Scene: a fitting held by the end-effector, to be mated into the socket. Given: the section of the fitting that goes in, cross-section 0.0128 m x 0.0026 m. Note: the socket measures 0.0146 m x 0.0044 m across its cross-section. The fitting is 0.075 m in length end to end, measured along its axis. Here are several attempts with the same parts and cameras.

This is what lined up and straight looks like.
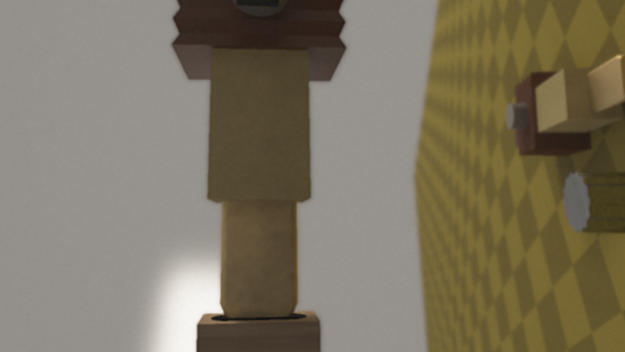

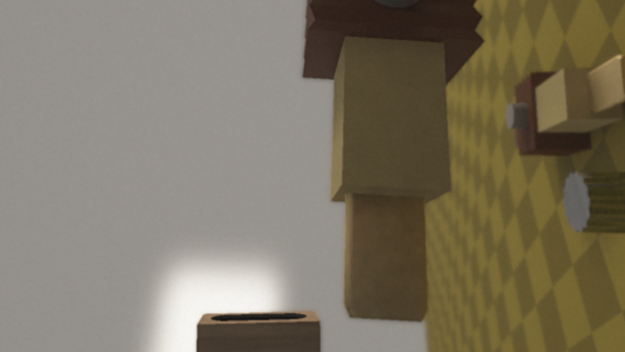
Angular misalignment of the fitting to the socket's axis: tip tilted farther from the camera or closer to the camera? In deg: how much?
7 degrees closer
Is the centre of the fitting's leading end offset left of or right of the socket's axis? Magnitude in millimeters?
19.6 mm right
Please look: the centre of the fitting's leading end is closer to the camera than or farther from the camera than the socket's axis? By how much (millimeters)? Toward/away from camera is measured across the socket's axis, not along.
5.4 mm closer
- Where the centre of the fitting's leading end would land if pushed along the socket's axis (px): [386, 324]
